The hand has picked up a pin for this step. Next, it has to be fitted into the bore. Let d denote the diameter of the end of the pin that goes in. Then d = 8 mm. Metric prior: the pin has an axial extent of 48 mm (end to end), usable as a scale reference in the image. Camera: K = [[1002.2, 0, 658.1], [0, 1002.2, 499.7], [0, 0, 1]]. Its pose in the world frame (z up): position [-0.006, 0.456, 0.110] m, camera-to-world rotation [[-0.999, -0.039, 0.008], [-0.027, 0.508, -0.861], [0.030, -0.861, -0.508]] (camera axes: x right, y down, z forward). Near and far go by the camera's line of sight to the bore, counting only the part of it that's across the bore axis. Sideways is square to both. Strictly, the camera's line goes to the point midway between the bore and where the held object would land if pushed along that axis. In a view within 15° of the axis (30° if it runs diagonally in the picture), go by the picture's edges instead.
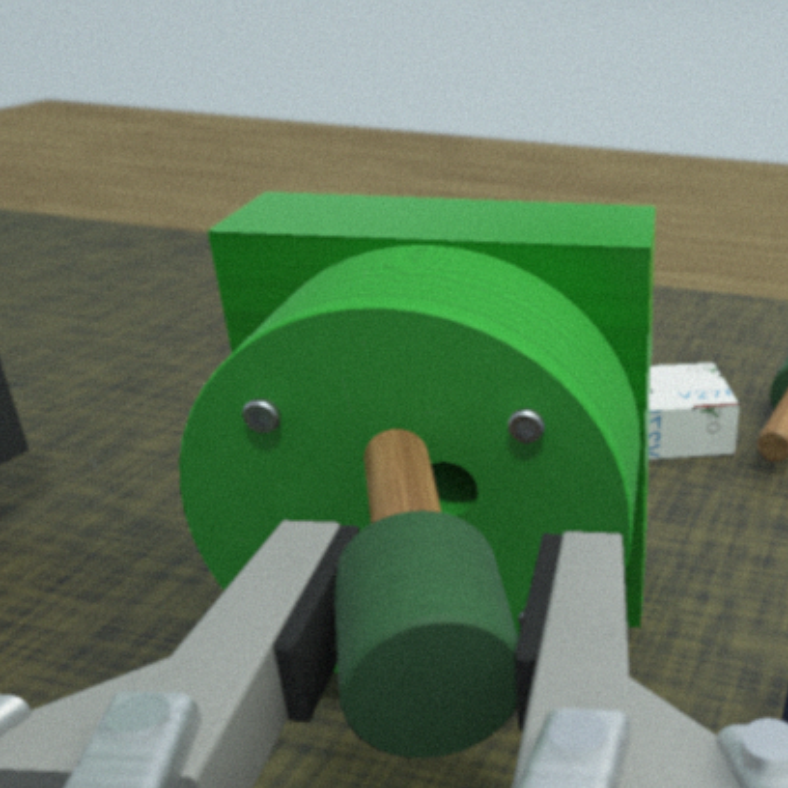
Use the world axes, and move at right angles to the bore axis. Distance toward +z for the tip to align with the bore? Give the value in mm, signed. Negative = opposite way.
-5.5
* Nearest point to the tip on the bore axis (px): (445, 493)
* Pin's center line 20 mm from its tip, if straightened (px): (351, 538)
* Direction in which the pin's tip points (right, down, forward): [-0.29, -0.49, 0.82]
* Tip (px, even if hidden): (396, 455)

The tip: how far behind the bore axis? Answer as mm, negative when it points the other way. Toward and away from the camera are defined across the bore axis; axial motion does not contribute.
-2.3

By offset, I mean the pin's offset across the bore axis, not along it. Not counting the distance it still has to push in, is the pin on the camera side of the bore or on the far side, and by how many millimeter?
On the camera side, 2.3 mm.
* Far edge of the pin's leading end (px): (387, 477)

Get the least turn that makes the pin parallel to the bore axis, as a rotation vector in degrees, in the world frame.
[0, 0, -19]
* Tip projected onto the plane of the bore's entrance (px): (398, 450)

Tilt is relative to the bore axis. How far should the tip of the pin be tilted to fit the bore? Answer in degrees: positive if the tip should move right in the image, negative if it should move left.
+17°

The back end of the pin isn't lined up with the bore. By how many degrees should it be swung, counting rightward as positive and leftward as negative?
-17°
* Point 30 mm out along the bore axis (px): (389, 626)

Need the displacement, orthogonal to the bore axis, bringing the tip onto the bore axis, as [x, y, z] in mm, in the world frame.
[-6.0, 0.0, -5.5]
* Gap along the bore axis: 1.2 mm

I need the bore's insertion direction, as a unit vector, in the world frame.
[0.00, -1.00, 0.00]
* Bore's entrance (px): (447, 489)
